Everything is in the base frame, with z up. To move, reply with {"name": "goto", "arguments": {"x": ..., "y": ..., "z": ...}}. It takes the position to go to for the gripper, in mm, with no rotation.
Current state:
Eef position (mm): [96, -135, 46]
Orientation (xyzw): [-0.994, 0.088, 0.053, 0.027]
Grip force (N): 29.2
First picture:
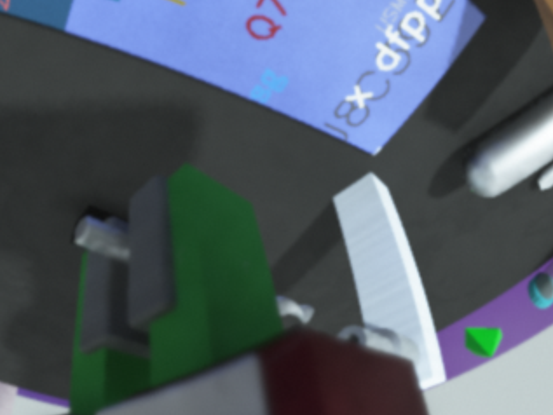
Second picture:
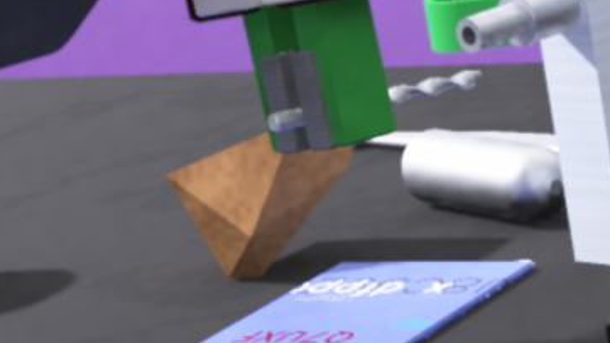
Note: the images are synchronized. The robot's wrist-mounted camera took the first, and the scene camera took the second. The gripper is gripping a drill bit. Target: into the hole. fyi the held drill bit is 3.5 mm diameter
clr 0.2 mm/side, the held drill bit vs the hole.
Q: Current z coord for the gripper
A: 46 mm
